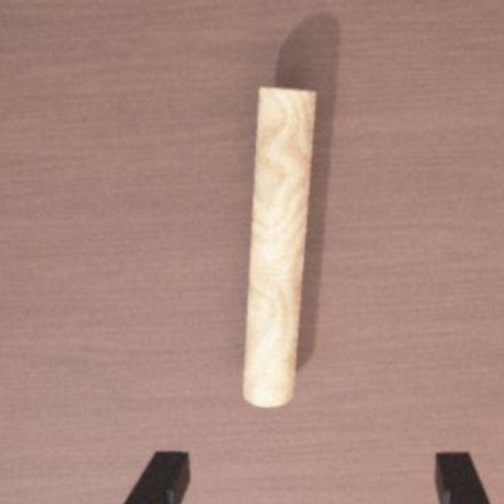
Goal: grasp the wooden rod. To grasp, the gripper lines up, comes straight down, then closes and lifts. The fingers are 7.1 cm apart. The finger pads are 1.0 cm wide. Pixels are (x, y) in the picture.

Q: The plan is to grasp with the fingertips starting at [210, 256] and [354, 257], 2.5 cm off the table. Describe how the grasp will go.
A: It slips out as the fingers close.
